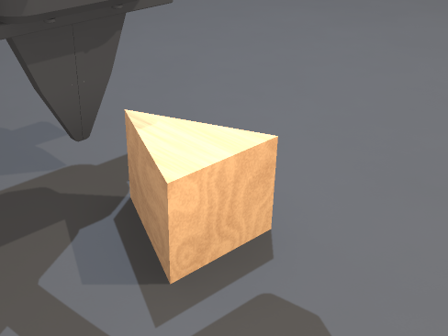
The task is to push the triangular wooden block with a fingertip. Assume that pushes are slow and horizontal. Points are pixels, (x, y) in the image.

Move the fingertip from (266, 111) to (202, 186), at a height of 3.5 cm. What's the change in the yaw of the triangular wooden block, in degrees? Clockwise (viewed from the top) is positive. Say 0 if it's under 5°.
61
